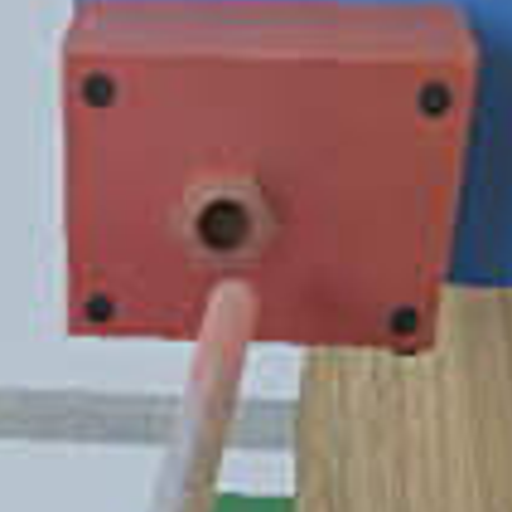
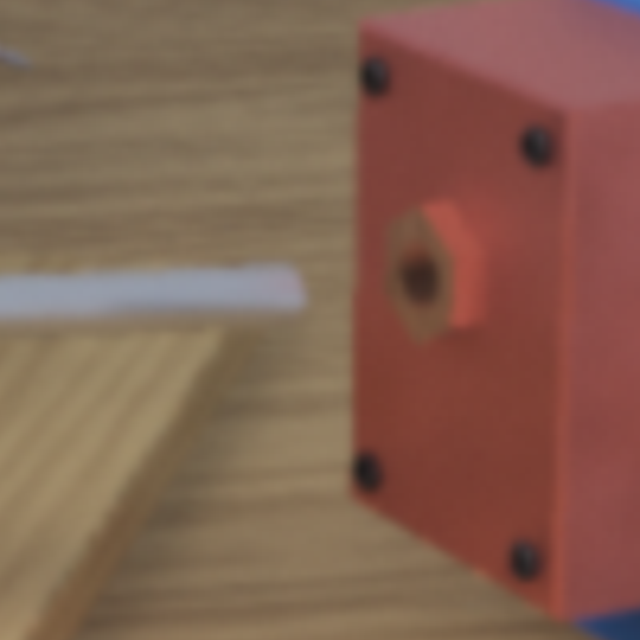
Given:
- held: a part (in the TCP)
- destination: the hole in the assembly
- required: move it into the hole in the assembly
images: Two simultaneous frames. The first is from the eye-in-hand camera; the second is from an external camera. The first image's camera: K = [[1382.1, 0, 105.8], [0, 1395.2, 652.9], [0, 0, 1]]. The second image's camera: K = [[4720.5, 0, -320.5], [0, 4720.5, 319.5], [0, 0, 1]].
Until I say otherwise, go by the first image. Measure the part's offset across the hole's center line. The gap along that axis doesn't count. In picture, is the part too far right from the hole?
Yes

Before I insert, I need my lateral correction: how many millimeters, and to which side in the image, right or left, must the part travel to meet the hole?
2 mm, left

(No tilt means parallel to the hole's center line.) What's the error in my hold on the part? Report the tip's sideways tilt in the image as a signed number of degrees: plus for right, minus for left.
5.8°

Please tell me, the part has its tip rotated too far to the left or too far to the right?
Too far to the right.

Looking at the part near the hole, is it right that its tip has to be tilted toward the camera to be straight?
No

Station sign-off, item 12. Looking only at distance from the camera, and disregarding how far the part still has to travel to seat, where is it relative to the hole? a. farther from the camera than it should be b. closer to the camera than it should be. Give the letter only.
a

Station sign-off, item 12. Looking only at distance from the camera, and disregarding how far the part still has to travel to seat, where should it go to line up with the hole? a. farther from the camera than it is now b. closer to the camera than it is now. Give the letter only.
b
